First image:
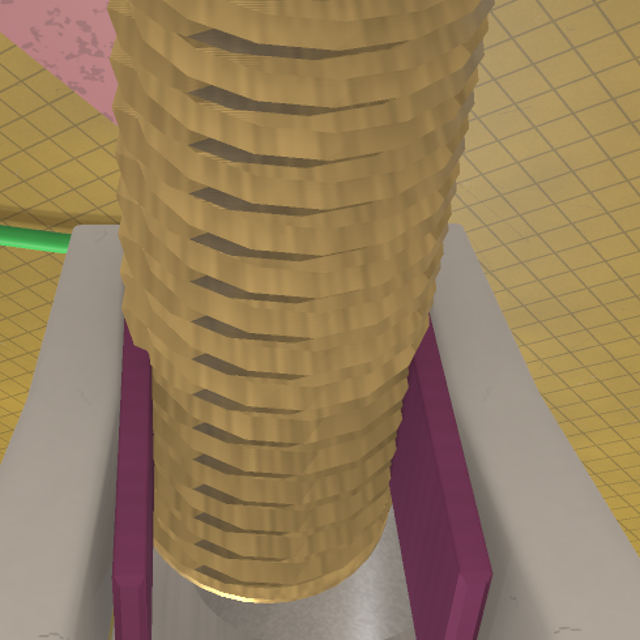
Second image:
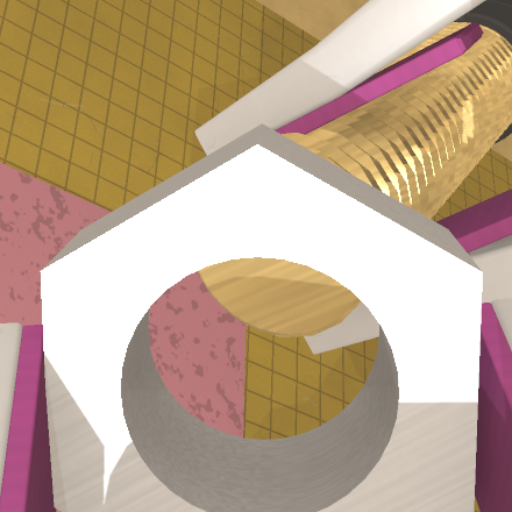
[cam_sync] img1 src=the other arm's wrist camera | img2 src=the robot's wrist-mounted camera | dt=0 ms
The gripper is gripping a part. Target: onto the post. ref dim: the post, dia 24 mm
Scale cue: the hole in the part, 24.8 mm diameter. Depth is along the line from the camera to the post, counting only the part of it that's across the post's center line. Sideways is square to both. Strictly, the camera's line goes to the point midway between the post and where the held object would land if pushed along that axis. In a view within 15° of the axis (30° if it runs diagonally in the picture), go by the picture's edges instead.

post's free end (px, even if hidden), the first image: (261, 489)
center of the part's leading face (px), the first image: (318, 561)
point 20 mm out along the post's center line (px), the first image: (253, 601)
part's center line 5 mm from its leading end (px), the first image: (318, 604)
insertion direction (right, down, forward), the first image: [0.01, -0.75, -0.66]
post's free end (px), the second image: (274, 247)
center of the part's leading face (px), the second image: (262, 330)
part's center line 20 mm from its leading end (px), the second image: (258, 391)
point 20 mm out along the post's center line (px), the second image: (200, 312)
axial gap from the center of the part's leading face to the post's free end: 12 mm
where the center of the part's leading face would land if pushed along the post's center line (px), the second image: (301, 291)
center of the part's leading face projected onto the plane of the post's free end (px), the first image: (327, 492)

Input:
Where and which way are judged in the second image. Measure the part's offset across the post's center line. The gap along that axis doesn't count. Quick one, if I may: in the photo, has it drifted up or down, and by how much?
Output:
Down, 6 mm

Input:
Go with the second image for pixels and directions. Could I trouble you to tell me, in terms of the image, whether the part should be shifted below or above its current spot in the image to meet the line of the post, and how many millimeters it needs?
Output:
Above, 6 mm

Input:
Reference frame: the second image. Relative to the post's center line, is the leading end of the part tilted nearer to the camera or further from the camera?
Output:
further

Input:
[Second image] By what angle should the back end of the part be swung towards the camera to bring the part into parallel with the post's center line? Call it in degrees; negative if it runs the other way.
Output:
-22
